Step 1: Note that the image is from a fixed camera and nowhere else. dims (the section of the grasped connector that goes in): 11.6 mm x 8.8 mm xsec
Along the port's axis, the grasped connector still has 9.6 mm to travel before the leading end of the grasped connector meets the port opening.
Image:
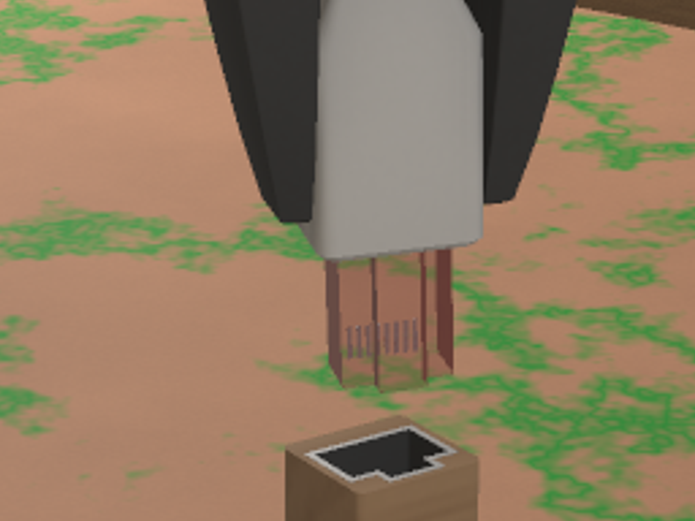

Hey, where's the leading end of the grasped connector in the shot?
(390, 371)

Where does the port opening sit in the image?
(381, 453)

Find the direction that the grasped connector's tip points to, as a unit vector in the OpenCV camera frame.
[0.06, 0.87, 0.49]

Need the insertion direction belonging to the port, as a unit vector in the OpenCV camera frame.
[0.02, 0.88, 0.47]

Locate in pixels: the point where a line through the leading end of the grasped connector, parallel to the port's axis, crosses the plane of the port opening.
(389, 456)

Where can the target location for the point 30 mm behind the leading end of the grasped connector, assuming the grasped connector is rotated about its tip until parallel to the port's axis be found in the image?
(393, 82)

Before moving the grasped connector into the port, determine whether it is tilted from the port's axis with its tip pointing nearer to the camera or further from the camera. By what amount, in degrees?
Further, 1°

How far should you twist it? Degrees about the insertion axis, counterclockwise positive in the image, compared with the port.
+21

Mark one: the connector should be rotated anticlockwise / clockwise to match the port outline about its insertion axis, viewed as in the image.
anticlockwise
